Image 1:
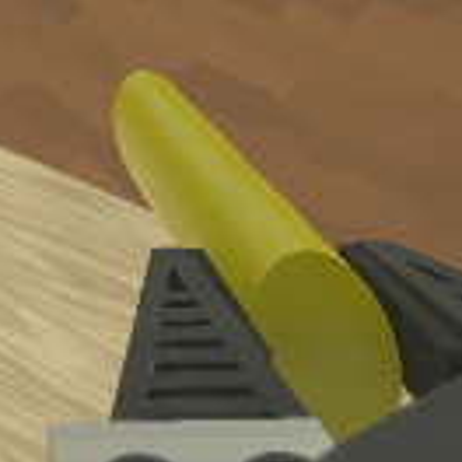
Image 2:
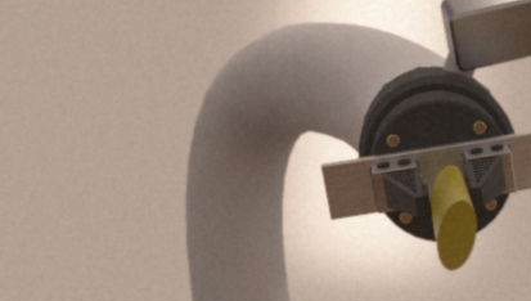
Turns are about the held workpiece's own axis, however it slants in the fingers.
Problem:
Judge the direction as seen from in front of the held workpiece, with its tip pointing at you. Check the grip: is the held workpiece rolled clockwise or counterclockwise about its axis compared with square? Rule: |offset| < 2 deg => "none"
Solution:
clockwise
